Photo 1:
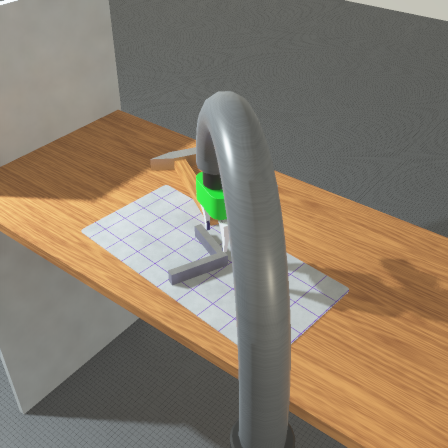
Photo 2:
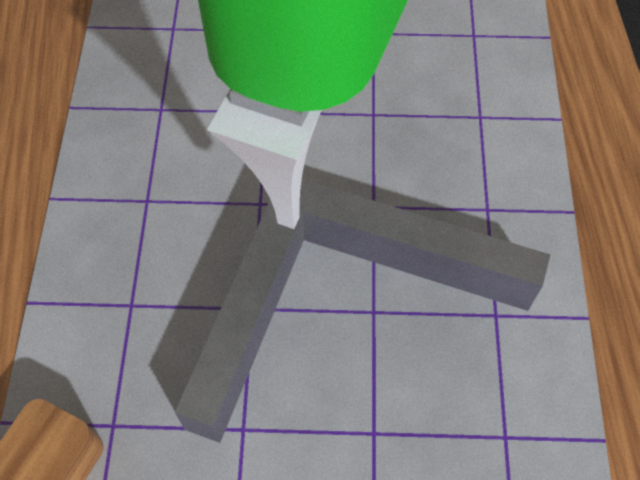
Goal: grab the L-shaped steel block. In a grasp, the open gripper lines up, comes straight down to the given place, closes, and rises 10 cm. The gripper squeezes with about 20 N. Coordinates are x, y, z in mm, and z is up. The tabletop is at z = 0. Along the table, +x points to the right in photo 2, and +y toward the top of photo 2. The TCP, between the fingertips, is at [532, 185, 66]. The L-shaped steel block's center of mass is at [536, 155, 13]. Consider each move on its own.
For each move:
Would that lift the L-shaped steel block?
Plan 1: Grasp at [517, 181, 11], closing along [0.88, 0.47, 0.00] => No
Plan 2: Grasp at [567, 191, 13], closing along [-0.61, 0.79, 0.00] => No
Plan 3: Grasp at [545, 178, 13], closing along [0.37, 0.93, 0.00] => Yes
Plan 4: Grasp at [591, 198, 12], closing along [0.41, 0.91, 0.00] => No
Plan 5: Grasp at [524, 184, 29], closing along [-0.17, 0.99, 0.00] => No
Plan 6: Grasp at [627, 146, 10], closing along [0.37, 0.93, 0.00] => No
